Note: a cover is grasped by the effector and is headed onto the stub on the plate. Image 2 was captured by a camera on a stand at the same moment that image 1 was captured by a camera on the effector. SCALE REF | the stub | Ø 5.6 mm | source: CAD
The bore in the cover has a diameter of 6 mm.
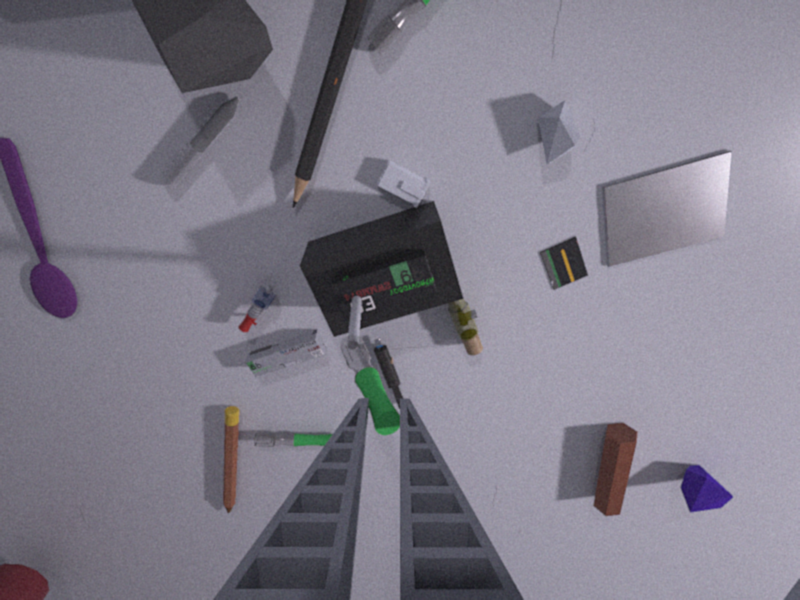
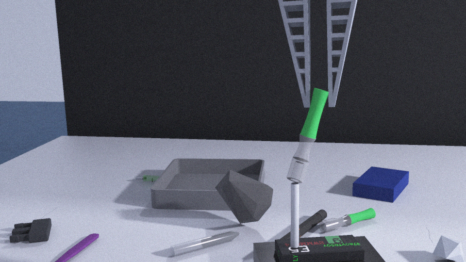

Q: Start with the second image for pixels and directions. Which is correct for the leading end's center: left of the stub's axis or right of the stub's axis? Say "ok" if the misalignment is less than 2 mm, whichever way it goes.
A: ok
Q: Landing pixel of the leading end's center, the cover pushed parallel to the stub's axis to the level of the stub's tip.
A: (294, 182)
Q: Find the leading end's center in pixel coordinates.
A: (294, 180)
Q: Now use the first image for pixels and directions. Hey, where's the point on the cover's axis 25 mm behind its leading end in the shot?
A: (363, 370)
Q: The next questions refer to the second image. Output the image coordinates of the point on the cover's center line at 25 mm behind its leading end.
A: (305, 145)
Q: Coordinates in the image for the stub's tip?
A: (294, 183)
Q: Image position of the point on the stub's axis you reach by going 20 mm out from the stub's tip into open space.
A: (295, 154)
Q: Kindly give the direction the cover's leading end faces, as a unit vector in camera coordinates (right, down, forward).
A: [-0.26, 0.95, 0.16]
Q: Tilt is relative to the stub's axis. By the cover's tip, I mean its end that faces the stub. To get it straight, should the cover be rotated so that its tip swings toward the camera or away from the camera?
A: Away from the camera
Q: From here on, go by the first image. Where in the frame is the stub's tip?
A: (352, 345)
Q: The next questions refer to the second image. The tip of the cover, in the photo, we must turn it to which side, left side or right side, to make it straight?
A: right
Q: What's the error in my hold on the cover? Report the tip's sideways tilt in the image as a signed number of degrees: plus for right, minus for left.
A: -16°
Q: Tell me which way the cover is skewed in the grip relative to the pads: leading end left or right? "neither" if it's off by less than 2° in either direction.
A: left
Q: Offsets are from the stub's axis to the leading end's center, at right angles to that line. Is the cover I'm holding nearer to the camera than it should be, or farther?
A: It's farther than it should be.
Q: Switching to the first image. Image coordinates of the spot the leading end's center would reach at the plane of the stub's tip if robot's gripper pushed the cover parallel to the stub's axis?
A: (351, 343)
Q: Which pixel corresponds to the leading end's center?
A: (351, 345)
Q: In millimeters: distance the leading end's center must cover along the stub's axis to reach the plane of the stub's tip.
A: 1.7 mm
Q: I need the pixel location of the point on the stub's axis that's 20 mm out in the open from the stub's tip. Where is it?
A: (350, 371)
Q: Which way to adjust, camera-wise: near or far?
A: Far.
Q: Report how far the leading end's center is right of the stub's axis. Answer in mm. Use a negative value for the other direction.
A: -0.6
